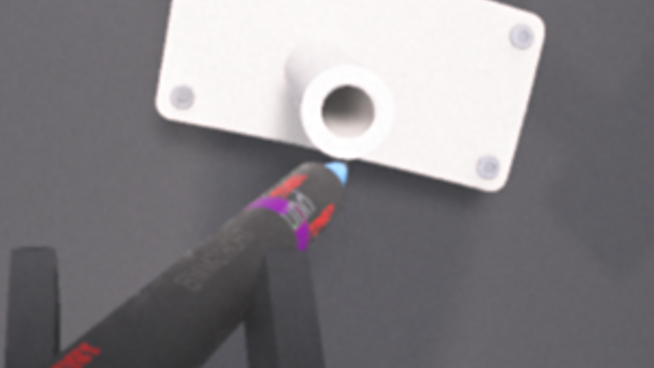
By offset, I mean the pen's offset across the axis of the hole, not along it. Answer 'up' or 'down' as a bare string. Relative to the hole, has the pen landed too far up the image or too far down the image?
down
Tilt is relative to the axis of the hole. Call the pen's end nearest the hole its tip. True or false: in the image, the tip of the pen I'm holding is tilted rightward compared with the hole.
True
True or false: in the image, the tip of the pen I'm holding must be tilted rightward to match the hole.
False
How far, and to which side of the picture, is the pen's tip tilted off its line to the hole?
20.0° to the right
